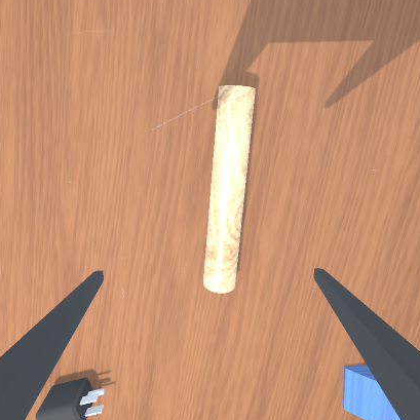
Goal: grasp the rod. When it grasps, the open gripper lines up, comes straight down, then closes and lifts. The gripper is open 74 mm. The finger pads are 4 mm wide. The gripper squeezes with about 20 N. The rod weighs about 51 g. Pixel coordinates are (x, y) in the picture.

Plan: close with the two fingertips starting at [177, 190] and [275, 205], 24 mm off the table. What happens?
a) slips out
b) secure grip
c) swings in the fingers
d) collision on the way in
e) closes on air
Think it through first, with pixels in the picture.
Way in: clear.
The fingers overlap it by 2 mm from their tips.
They meet a corner or a slope.
That's too steep for friction to hold.
Answer: a
